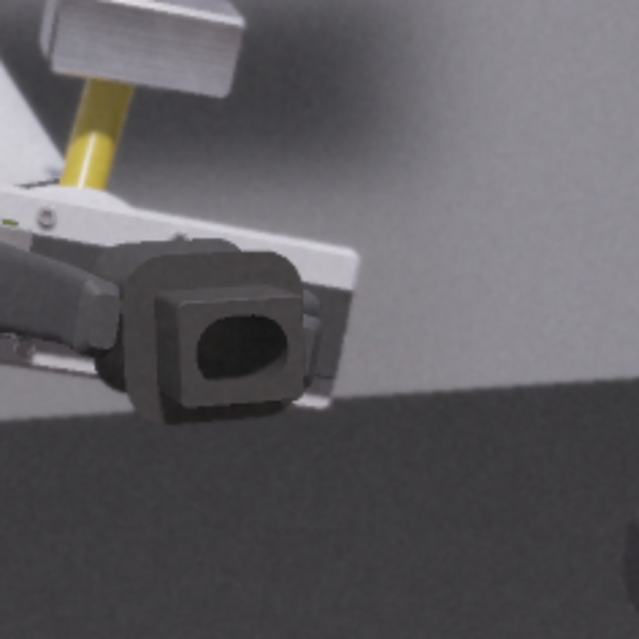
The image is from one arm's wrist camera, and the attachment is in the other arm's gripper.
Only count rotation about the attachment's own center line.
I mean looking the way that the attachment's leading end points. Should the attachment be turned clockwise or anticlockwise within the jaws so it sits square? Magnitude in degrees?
12.8 degrees anticlockwise
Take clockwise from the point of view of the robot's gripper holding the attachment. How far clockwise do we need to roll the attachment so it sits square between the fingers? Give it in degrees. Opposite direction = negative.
-12.8
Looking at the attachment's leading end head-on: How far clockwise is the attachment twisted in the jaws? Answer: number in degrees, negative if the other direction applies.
-12.8
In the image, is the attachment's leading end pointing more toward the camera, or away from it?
Toward
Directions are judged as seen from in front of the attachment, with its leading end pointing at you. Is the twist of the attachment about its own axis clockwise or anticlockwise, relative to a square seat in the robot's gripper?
Anticlockwise
